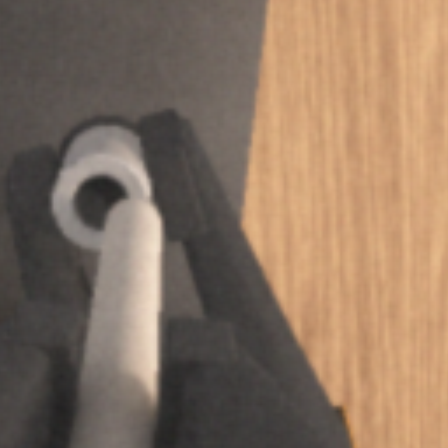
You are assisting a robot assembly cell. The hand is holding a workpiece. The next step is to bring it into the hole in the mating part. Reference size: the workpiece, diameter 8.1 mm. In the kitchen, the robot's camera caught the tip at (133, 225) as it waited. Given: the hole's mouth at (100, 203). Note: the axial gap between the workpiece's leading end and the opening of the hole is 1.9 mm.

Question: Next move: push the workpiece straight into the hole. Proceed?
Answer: Not yet. Swing the workpiece's tail end 2° toward the top of the picture, pivoting on its tip. Shift the workpiece 4.9 mm to the left and 2.9 mm toward the top of the picture. Then guide it straight in.
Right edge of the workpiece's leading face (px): (160, 225)
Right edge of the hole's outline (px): (129, 203)
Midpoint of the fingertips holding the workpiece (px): (117, 390)
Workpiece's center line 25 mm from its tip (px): (128, 274)
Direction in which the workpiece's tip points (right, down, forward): [0.01, -0.38, 0.92]
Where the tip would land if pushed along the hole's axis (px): (133, 222)
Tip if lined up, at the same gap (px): (100, 206)
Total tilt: 2°
